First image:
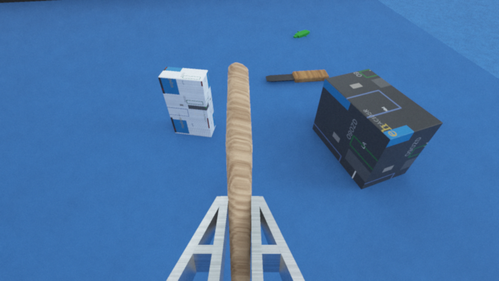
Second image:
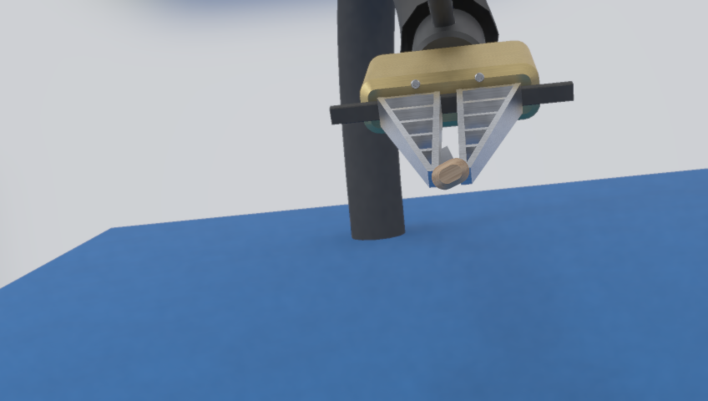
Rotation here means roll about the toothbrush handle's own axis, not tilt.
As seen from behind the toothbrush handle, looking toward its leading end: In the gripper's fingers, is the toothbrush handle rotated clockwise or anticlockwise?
Clockwise
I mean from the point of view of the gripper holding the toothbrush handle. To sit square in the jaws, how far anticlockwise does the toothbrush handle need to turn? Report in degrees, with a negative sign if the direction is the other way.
22
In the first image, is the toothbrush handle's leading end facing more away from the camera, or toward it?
Away
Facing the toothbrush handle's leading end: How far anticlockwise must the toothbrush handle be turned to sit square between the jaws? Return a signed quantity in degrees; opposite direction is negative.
-22
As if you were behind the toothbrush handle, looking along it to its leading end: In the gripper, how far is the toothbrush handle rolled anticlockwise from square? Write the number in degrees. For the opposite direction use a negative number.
-22
